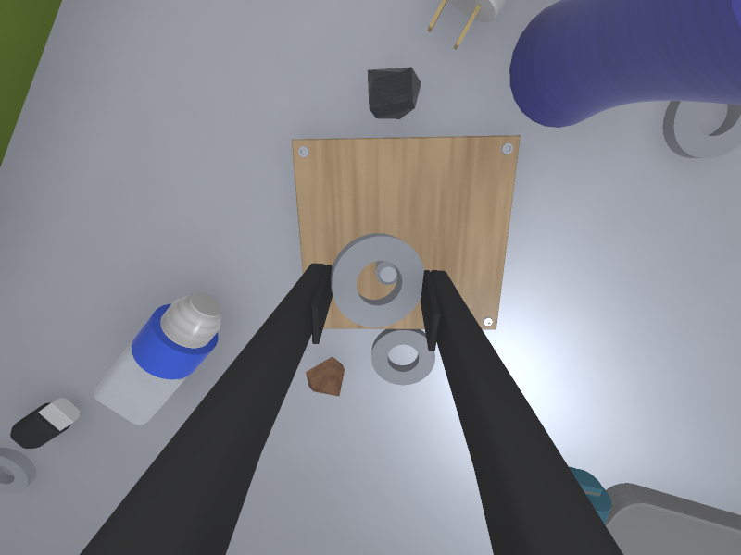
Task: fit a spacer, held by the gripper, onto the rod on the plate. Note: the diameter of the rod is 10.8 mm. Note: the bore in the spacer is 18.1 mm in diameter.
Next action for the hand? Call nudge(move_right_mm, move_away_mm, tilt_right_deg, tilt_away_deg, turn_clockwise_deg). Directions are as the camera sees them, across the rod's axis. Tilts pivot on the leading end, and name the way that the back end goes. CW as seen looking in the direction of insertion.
nudge(5.0, -0.1, -15, 2, 0)
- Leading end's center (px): [375, 278]
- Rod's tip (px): [388, 274]
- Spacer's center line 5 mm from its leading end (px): [378, 282]
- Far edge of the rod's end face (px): [388, 282]
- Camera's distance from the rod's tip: 13.9 cm
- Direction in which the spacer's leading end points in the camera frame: [-0.22, -0.29, 0.93]
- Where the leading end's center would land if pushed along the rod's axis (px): [376, 274]
